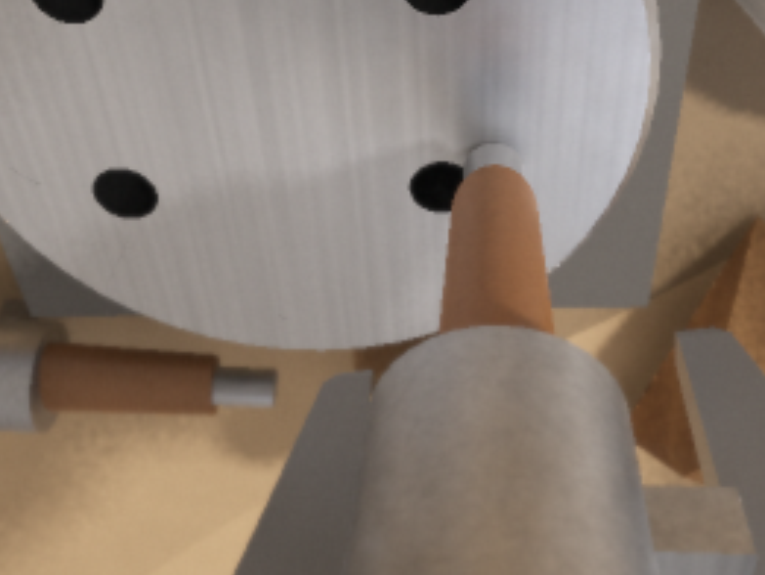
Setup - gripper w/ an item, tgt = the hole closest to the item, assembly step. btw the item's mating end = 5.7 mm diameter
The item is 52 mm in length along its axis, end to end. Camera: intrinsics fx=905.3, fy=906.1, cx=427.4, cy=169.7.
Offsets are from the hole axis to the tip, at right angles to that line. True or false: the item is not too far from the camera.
True
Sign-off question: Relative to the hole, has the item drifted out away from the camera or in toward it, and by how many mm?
In toward the camera, 2.5 mm
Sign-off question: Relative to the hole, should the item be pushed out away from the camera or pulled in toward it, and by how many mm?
Out away from the camera, 2.5 mm
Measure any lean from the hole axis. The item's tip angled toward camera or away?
away
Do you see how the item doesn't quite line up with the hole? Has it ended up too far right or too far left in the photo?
It's ended up too far right.
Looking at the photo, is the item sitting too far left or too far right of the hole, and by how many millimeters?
Too far right, 5.0 mm
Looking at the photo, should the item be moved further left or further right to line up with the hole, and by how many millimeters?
Further left, 5.0 mm
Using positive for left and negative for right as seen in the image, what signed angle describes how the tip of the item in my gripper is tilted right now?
-3°
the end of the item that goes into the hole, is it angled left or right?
right
